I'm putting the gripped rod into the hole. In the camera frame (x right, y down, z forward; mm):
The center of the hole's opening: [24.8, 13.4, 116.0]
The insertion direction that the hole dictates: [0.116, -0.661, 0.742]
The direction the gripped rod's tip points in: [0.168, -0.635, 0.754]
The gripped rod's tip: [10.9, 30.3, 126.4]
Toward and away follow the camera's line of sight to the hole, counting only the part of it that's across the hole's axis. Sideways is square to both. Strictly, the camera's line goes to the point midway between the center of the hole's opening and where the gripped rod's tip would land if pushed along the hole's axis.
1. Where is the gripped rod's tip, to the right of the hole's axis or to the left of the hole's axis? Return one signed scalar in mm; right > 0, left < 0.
-15

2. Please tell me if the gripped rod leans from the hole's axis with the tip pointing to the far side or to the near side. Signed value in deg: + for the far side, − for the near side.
+2

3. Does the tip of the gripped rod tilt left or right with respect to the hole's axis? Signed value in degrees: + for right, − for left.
+3

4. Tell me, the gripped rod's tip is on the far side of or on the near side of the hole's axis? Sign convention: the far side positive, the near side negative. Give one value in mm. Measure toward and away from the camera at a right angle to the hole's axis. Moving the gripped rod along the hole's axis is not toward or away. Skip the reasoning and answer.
+18
